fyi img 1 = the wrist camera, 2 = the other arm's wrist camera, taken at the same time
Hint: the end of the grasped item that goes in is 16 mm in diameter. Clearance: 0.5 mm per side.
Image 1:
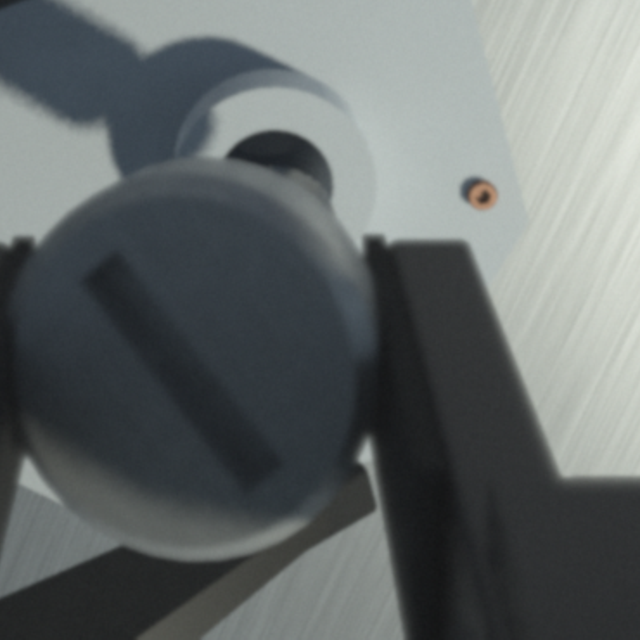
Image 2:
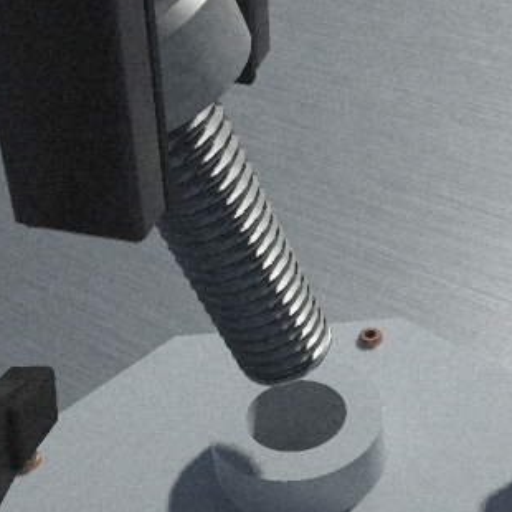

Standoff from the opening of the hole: 14.3 mm
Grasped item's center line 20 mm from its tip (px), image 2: (239, 261)
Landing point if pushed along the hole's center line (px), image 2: (295, 414)
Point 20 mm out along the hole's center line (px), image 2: (283, 321)
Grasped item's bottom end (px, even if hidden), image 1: (278, 225)
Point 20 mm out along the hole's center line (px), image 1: (280, 242)

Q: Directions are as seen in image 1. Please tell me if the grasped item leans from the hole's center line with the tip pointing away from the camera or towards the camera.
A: Away

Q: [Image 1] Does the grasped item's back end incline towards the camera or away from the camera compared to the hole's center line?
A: Towards
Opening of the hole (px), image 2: (295, 414)
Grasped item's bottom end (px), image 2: (286, 349)

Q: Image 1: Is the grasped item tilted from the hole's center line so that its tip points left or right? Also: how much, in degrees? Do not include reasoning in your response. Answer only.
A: 8 degrees right

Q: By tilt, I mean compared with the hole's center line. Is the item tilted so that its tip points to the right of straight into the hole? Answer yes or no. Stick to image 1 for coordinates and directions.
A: yes
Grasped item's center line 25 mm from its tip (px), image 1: (252, 264)
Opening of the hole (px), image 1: (274, 186)

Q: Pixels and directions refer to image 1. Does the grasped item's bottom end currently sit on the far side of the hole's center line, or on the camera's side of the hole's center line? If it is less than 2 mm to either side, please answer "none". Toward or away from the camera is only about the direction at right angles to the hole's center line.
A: none
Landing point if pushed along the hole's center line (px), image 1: (274, 186)
